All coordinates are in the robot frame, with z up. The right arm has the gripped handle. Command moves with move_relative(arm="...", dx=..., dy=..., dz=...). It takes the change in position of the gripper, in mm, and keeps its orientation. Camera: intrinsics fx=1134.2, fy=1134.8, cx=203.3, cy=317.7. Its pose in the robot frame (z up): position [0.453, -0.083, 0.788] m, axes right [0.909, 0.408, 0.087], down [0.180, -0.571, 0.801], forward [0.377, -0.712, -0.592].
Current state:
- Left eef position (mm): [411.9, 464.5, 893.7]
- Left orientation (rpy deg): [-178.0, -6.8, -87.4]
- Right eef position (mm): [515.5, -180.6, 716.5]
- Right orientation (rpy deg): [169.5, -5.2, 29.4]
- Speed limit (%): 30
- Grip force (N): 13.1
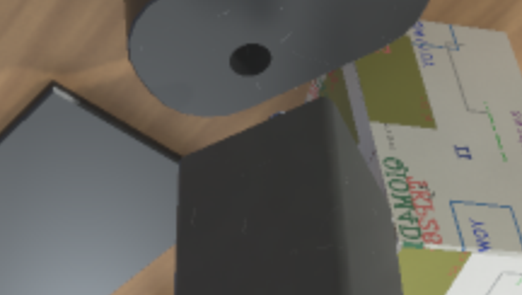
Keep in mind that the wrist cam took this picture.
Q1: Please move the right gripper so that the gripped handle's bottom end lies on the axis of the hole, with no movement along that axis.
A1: move_relative(arm="right", dx=-4.3, dy=0.2, dz=0.0)
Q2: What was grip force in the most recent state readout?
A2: 13.1 N
